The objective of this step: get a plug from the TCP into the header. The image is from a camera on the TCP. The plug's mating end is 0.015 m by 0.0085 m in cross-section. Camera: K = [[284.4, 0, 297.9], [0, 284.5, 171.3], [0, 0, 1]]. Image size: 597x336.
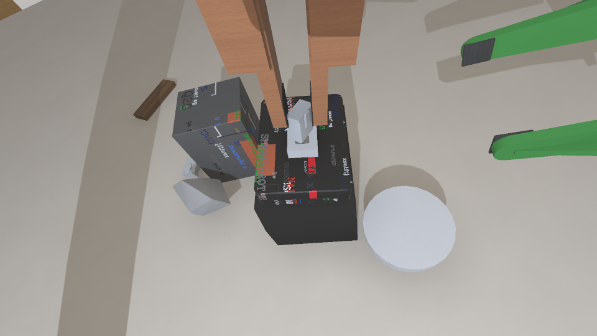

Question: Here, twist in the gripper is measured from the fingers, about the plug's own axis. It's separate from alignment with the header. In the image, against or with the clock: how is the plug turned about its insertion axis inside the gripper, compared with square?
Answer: with the clock

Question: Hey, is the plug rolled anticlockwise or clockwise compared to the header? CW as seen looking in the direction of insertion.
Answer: Clockwise

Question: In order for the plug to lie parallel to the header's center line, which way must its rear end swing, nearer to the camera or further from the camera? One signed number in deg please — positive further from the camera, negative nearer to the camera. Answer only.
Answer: -5

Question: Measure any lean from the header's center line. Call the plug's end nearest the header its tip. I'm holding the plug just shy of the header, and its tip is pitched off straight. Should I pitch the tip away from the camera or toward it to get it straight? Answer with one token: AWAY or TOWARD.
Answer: AWAY

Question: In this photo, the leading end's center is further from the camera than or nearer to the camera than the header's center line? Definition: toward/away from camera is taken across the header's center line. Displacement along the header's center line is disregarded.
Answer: Nearer

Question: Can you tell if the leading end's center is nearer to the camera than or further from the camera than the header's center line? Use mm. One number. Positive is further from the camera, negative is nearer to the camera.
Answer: -4.4

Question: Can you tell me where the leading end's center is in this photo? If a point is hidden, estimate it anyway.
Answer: [302, 133]

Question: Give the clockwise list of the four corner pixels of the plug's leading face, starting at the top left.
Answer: [302, 124], [313, 128], [301, 143], [290, 139]

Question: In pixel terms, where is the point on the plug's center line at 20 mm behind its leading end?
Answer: [299, 110]

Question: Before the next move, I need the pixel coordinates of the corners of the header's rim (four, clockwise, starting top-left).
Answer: [295, 125], [308, 124], [309, 143], [295, 144]

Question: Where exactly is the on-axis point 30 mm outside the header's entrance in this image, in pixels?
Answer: [298, 101]

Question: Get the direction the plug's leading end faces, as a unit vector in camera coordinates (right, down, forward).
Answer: [0.09, 0.58, 0.81]

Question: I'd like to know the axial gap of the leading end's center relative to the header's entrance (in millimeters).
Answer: 6.0 mm

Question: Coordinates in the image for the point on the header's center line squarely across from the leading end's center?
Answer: [301, 128]

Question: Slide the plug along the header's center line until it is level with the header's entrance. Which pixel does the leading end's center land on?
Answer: [302, 139]
